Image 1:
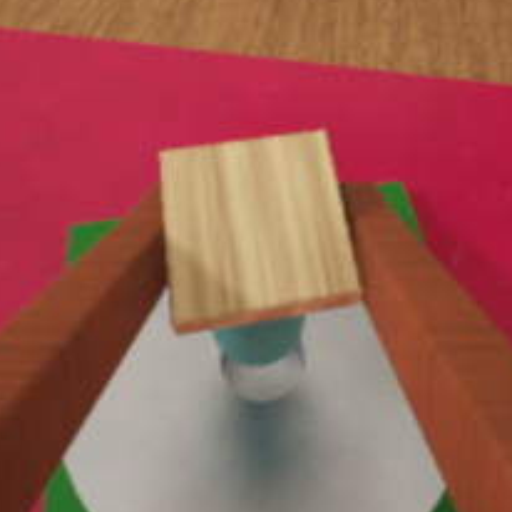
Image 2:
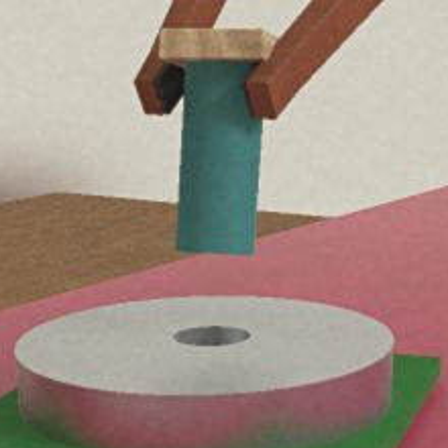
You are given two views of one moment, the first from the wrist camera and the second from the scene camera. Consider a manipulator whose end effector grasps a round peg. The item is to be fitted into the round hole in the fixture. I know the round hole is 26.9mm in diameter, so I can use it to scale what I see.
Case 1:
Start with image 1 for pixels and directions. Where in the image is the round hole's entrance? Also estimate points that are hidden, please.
(263, 355)
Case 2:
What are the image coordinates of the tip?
(257, 315)
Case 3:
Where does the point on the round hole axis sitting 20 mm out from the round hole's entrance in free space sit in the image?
(262, 326)
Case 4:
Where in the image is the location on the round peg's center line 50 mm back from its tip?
(256, 252)
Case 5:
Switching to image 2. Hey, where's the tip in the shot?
(214, 253)
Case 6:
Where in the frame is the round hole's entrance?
(211, 335)
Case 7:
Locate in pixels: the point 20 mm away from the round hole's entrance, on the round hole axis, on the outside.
(210, 278)
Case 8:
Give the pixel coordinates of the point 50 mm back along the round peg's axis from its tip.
(224, 99)
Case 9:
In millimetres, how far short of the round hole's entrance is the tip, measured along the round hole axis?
28.4 mm
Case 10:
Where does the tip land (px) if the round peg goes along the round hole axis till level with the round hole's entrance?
(215, 335)
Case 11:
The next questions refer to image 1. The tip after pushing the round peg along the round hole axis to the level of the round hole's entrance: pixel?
(258, 358)
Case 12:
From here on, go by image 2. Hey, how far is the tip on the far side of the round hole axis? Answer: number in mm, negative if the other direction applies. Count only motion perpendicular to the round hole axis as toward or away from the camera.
0.1
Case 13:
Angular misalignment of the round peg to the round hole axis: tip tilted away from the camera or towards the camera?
towards
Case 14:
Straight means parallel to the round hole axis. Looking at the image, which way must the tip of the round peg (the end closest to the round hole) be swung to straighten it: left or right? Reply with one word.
right
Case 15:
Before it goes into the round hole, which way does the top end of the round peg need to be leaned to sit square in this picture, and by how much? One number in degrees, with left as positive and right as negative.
4.9°
